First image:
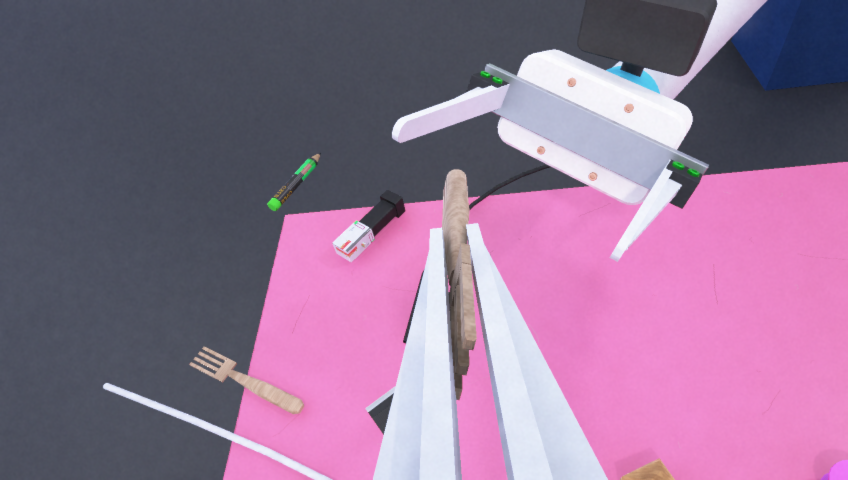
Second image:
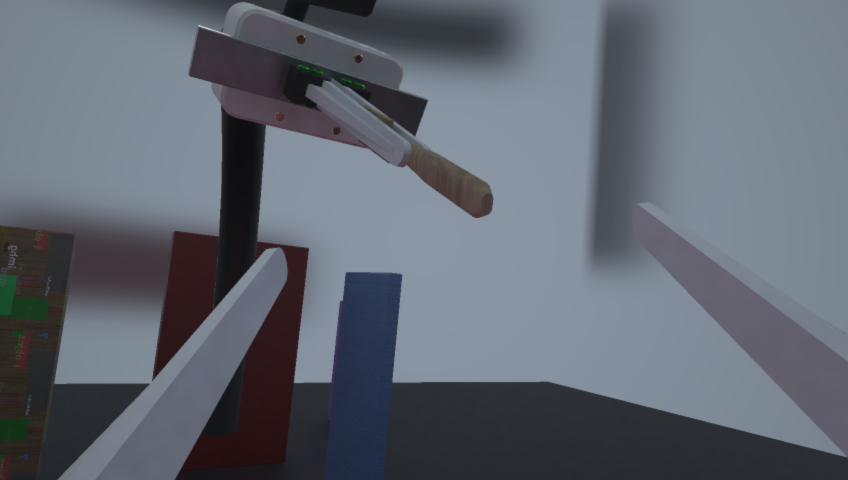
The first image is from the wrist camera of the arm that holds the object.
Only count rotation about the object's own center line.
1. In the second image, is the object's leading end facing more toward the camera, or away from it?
Toward
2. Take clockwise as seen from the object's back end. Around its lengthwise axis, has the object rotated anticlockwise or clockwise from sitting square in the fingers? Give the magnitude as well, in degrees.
18.6° clockwise
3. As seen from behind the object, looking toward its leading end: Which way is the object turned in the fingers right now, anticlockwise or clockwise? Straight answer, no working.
Clockwise
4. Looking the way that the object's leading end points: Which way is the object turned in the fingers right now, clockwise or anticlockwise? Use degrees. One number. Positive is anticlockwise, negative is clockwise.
-18.6
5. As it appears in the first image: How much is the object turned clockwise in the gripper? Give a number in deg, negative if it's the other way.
18.6
